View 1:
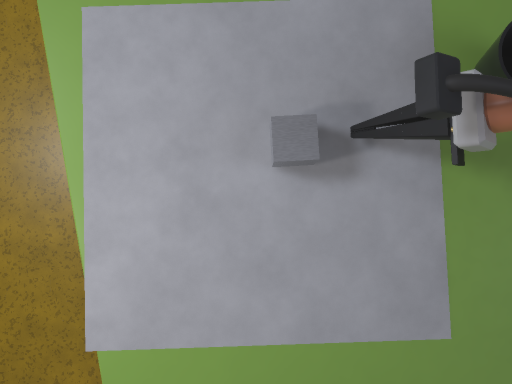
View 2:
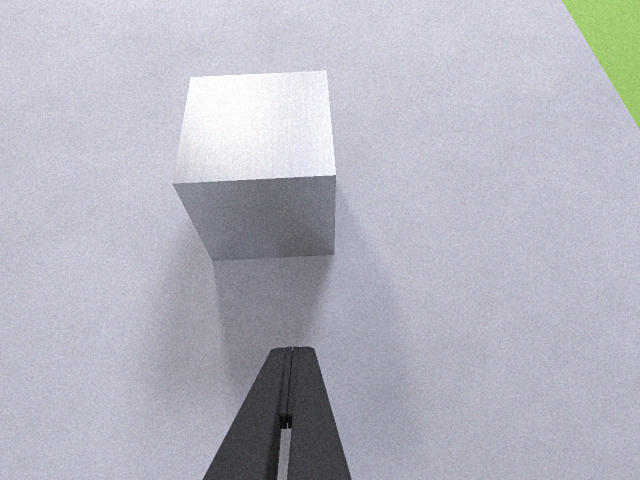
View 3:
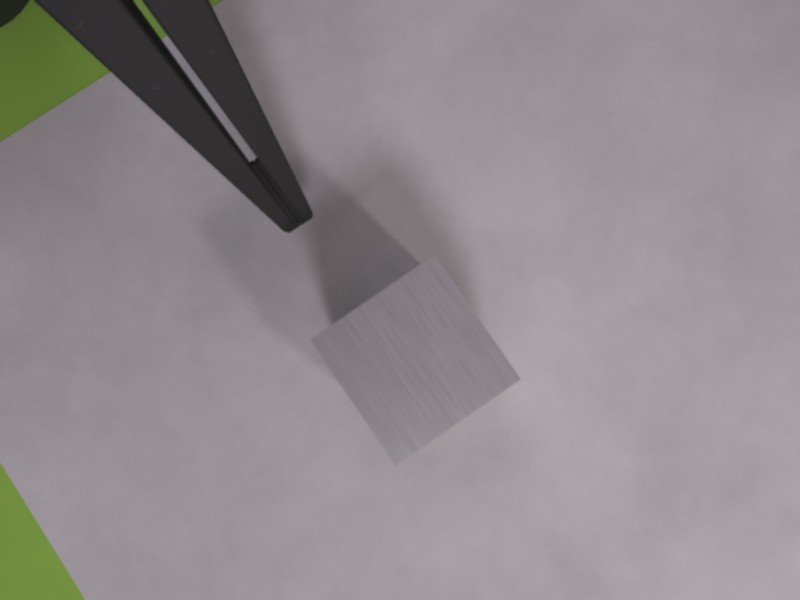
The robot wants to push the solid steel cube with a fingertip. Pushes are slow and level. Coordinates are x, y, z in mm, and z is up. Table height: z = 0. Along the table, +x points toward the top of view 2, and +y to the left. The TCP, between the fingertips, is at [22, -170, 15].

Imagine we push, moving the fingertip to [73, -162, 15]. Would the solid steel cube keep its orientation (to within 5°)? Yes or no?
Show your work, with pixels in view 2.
The push goes from [293, 352] to [276, 218].
In view 2, it goes mostly up.
The center of mass is at [266, 170]. Projected to the push's height, it's at [269, 185].
The push's line passes through the center of mass.
Pushing up, through the center of mass, slides it with almost no turn.
Answer: Yes

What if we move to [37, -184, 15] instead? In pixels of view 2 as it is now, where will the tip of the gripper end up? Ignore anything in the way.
[335, 308]
